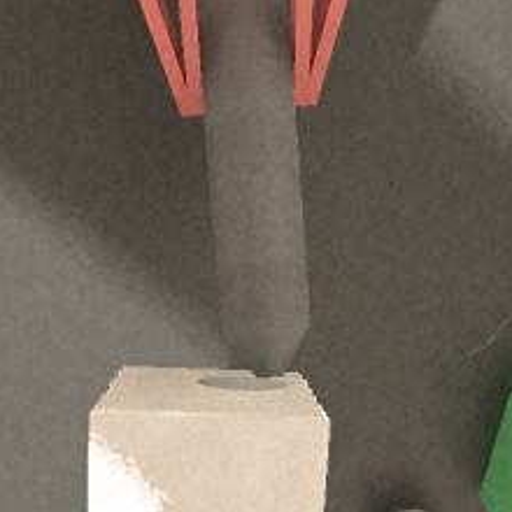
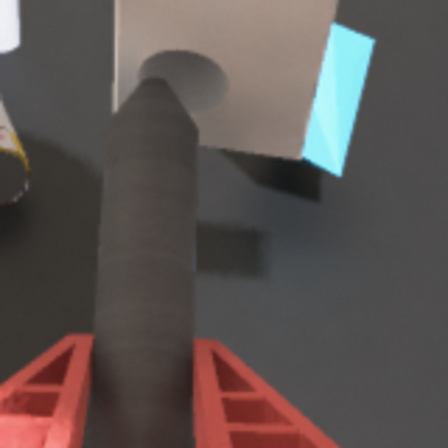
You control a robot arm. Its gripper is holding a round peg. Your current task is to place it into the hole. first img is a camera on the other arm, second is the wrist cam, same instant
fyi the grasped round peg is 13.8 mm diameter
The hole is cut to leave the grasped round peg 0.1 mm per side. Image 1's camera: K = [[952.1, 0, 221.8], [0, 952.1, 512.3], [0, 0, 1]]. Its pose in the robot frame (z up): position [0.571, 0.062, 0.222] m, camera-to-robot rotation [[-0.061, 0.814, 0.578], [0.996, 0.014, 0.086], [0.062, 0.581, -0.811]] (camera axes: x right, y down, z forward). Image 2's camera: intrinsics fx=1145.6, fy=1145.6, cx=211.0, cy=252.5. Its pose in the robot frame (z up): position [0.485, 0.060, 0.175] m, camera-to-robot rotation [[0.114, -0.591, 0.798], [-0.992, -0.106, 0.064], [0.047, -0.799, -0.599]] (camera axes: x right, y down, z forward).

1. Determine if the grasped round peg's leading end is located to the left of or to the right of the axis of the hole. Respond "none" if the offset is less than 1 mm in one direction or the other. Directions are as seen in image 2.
left
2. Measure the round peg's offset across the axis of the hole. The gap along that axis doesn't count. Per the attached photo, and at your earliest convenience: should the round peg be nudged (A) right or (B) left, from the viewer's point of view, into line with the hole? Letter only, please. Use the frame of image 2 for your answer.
A
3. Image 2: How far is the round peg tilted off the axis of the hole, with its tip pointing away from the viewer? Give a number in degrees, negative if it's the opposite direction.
-8.6
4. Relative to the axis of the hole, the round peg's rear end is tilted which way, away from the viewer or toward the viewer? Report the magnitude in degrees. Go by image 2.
8.6 degrees away
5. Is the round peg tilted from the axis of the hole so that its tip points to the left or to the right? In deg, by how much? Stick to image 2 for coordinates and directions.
7.6 degrees left
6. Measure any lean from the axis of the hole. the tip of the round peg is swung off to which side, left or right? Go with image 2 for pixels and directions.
left
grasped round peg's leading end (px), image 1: (270, 377)
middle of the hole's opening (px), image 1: (242, 383)
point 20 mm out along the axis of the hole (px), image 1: (248, 250)
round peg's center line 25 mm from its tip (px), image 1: (257, 212)
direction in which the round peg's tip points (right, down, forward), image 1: [0.08, 0.99, 0.13]
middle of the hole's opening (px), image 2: (183, 82)
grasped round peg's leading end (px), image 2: (154, 84)
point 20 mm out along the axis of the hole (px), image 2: (163, 185)
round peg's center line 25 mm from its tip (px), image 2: (148, 231)
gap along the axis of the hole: 1.0 mm
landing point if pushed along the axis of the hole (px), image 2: (155, 79)
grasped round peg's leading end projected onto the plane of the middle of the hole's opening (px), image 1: (269, 383)
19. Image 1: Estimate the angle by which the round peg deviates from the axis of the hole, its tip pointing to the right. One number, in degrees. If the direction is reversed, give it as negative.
+7.3
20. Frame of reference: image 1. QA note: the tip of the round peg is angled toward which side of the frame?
Right
